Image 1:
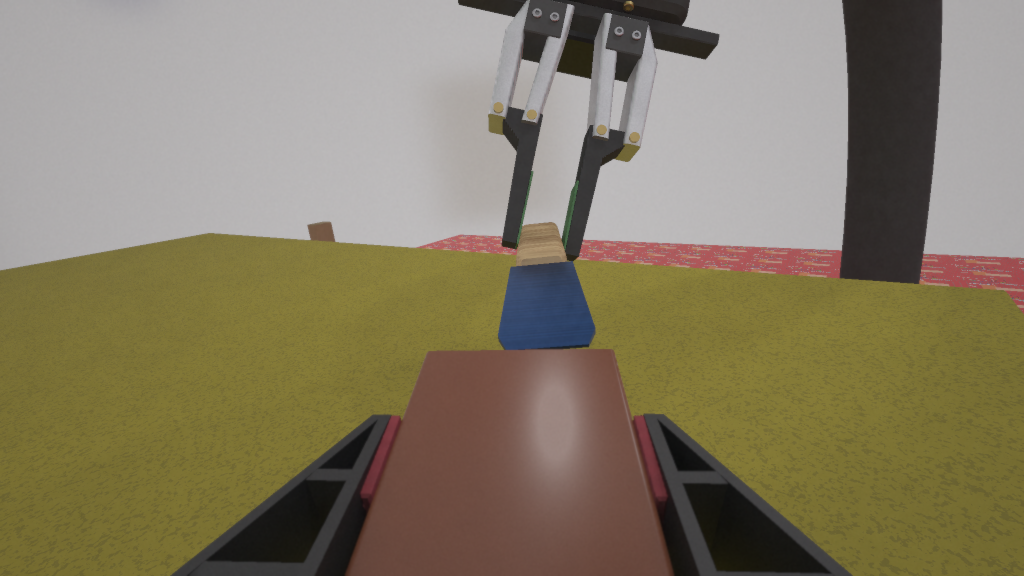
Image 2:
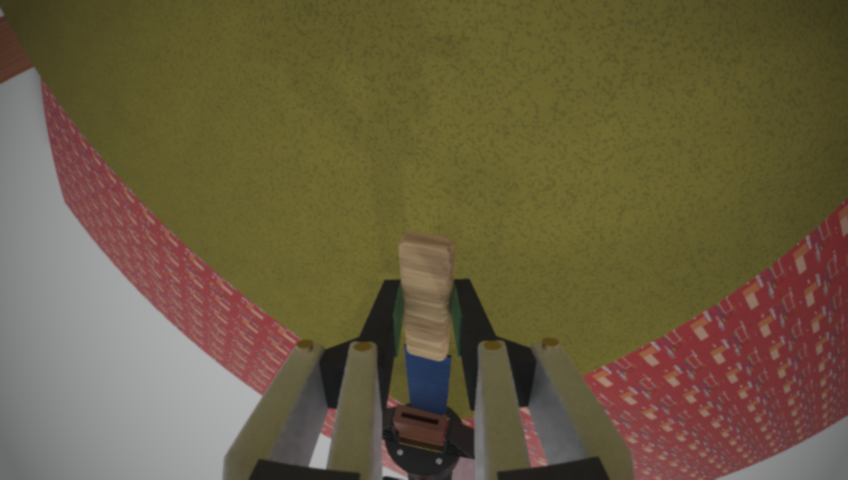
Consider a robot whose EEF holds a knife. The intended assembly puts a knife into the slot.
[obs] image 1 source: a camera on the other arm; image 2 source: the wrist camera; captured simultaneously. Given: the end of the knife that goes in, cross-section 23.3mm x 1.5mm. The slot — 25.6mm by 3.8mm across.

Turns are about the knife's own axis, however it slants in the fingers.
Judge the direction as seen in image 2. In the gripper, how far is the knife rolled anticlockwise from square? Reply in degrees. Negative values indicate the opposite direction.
-18
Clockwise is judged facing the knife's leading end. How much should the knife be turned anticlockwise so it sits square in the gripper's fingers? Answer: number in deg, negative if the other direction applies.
-18
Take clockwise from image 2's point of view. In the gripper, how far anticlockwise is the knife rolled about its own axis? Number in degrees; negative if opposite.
-18
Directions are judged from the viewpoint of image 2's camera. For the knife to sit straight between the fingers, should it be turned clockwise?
No
